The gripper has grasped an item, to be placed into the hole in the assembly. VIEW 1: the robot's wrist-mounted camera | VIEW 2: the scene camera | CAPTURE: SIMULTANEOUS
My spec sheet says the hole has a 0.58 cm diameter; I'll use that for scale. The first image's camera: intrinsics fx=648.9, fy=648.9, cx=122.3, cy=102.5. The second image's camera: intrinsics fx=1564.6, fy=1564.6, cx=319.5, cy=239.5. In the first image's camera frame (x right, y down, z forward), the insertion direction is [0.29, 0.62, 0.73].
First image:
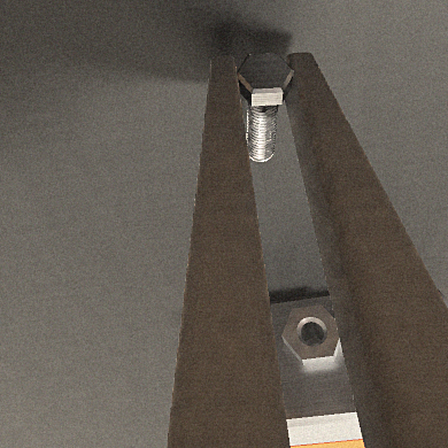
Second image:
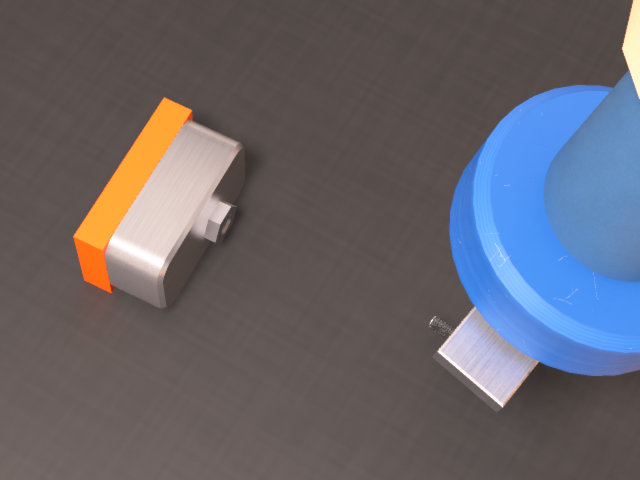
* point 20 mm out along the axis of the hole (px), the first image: (305, 301)
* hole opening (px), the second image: (226, 224)

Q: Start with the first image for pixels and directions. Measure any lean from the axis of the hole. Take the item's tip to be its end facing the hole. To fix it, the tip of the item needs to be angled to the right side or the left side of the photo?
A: It needs to be angled to the right side.

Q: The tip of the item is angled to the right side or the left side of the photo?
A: It is angled to the left side.
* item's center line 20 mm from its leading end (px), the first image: (264, 78)

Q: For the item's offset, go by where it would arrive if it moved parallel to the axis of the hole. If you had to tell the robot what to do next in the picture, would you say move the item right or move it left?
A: I'd say move it right.

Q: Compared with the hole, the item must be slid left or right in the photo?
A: Right
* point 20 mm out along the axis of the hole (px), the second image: (278, 249)
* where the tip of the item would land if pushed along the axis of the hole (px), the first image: (299, 314)
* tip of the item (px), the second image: (432, 321)
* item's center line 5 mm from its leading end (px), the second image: (444, 329)

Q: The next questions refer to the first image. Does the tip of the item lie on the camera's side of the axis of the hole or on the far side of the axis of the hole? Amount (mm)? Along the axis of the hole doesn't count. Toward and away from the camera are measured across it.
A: far side, 4.9 mm

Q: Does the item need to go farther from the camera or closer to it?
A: Closer to the camera, by 4.9 mm.
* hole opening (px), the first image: (311, 331)
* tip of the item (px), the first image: (260, 150)

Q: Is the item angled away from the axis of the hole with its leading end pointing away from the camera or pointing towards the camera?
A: away

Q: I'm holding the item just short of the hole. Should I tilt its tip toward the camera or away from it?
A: Toward the camera.
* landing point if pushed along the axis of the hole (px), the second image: (229, 226)

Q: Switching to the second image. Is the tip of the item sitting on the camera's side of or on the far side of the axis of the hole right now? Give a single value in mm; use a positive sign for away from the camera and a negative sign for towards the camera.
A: 5.4
